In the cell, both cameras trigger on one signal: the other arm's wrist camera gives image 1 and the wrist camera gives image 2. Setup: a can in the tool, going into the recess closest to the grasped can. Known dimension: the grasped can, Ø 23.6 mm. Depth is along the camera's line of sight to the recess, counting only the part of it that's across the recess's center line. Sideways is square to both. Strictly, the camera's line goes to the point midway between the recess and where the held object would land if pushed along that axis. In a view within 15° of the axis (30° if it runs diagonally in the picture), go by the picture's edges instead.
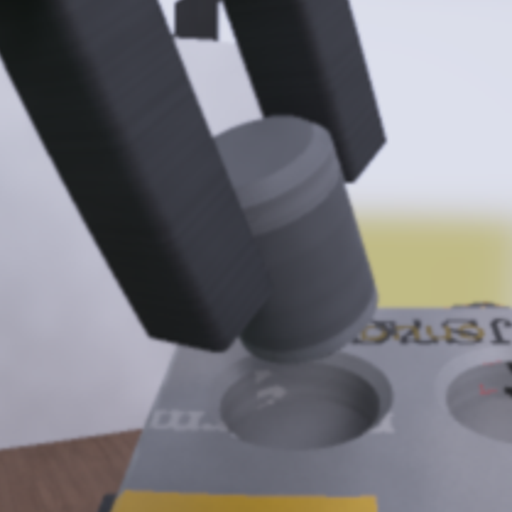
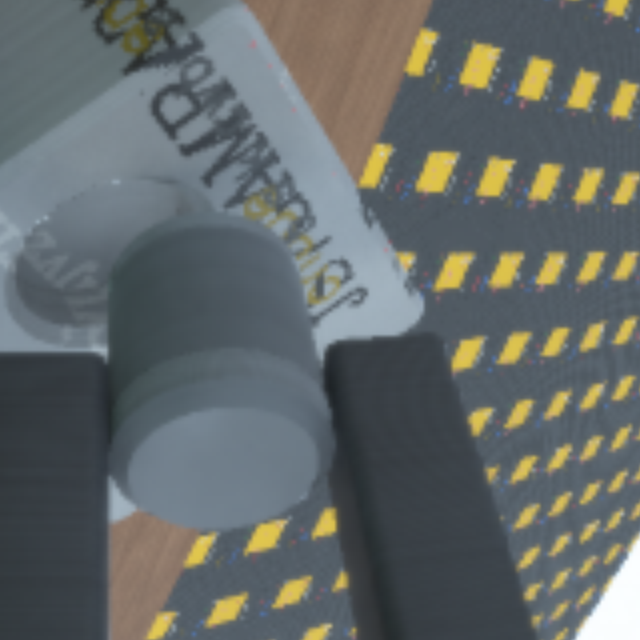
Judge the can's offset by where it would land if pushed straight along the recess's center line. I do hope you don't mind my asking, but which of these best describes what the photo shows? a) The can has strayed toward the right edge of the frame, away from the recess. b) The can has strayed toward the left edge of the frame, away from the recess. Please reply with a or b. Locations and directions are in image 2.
a
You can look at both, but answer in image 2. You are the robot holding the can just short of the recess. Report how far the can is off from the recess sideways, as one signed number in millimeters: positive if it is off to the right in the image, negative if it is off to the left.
+9 mm
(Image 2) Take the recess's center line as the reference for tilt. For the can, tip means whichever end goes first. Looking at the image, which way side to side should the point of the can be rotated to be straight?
Left
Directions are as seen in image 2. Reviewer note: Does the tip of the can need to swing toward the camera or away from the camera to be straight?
The tip needs to swing 13° toward the camera.
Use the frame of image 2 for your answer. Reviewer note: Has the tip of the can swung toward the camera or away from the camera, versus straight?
The tip has swung 13° away from the camera.
